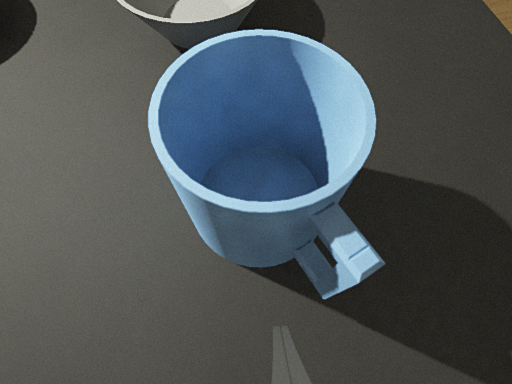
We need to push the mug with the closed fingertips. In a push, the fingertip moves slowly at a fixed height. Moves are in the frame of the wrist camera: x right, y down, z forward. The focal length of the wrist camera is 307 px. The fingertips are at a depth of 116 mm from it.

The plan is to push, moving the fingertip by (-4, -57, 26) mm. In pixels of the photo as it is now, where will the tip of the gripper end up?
(266, 186)

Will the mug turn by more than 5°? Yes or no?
No

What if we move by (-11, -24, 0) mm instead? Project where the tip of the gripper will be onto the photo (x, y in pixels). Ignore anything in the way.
(249, 272)

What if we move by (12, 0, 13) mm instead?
(306, 321)

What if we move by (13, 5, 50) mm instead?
(295, 303)

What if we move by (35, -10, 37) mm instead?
(344, 282)
